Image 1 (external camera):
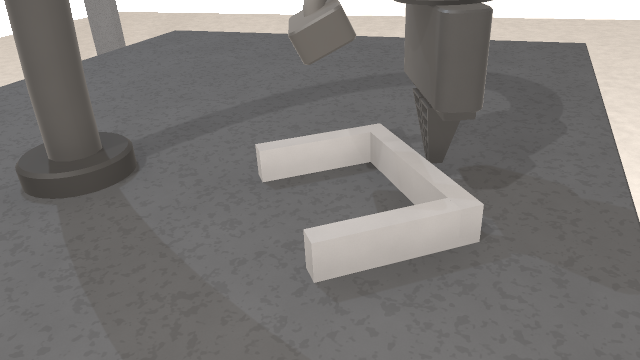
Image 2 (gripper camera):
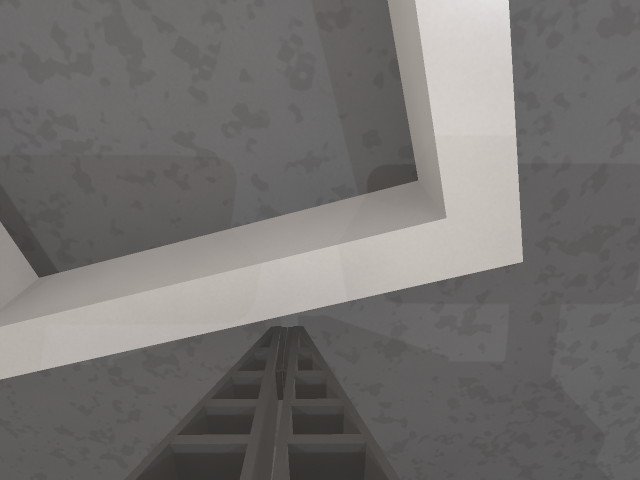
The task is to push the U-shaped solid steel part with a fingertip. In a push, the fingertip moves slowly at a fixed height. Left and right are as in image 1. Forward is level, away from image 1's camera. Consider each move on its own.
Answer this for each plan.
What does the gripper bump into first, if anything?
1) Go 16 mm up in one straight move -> Nothing
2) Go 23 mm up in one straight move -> Nothing
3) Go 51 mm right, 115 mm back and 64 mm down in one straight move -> The table
